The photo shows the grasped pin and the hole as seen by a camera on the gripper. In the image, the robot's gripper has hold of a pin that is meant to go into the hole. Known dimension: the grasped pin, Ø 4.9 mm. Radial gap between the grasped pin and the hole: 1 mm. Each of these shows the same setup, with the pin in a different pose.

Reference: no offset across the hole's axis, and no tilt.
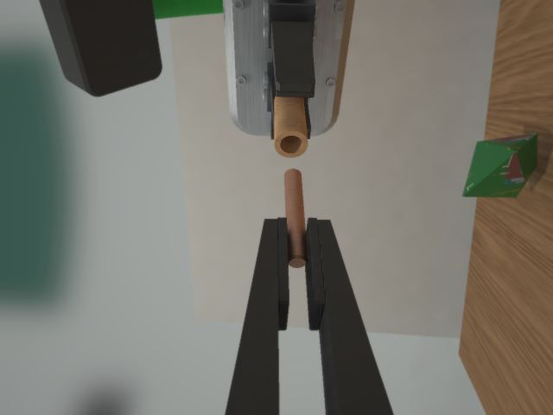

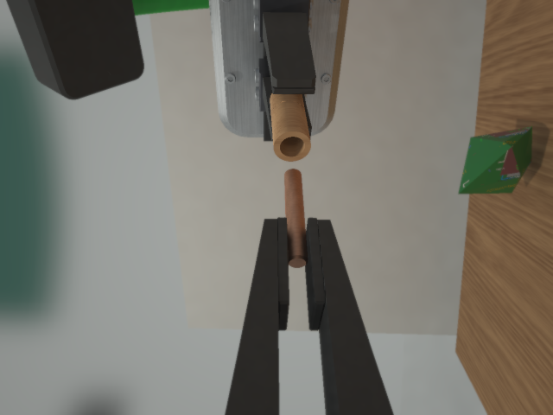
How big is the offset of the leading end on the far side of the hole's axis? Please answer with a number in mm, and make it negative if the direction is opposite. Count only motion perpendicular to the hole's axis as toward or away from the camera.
7.3
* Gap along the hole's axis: 2.8 mm

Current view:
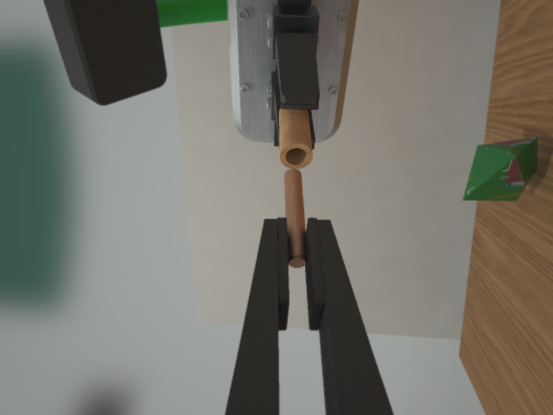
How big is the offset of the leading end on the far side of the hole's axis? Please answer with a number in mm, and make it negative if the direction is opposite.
-4.2
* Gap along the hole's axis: 12.6 mm

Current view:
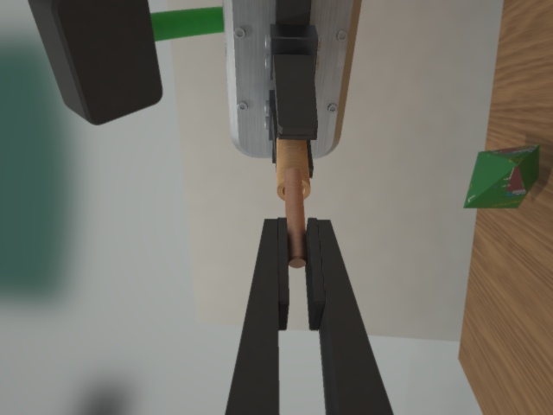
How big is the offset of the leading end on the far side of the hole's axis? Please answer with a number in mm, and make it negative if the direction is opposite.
-9.4
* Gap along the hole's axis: 2.4 mm
